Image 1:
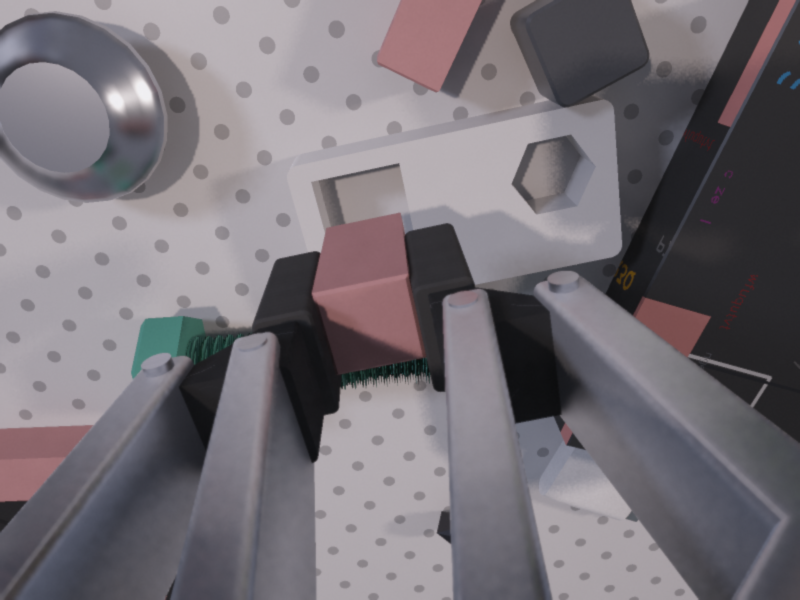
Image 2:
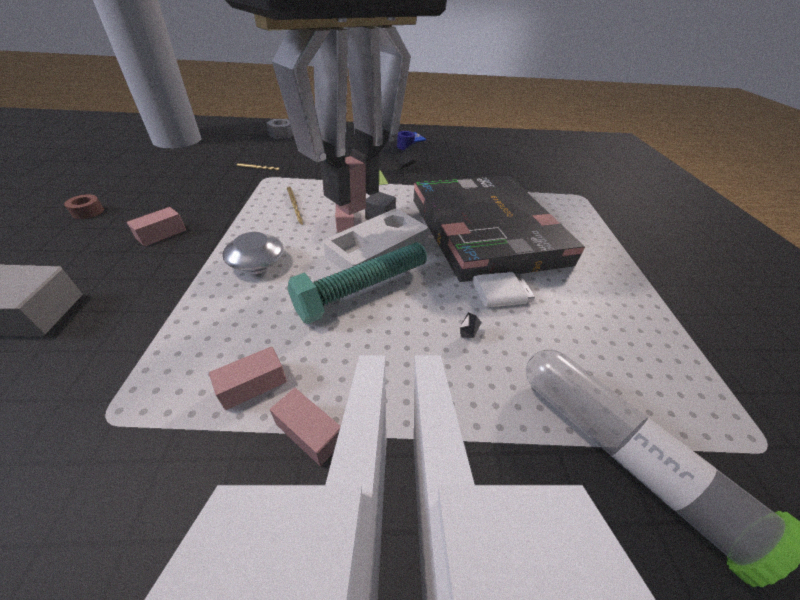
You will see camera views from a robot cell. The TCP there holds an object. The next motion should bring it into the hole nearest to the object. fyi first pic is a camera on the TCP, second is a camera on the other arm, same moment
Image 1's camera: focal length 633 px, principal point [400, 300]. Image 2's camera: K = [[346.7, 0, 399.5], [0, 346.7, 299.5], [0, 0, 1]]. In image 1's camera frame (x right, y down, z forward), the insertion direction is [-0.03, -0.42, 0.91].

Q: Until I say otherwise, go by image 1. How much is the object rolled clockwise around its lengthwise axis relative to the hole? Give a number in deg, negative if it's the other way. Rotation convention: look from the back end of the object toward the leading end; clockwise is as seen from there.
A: 0.0

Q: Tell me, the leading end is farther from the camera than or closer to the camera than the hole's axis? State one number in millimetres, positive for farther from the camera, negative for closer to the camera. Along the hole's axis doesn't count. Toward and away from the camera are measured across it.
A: -1

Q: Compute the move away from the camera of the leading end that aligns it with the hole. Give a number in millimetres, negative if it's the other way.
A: 1

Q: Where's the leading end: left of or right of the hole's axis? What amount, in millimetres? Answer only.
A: right, 2 mm

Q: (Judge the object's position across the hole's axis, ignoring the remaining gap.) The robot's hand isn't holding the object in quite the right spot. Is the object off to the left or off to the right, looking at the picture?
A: It's off to the right.
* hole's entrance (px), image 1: [365, 215]
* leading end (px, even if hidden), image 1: [371, 253]
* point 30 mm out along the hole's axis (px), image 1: [362, 253]
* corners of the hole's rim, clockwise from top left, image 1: [310, 181], [399, 162], [416, 246], [333, 263]
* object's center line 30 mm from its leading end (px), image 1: [370, 310]
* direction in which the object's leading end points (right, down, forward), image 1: [-0.04, -0.42, 0.91]
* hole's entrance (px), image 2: [350, 241]
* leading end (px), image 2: [350, 208]
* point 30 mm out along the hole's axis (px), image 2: [348, 210]
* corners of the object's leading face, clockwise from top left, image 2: [336, 207], [352, 201], [364, 209], [349, 215]
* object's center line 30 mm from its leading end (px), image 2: [349, 171]
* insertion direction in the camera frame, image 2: [-0.05, 0.72, 0.70]
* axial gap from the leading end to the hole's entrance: 32 mm
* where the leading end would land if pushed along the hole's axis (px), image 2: [352, 240]
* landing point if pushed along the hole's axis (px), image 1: [372, 213]

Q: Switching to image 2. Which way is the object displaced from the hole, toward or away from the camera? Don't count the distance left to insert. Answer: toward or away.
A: away
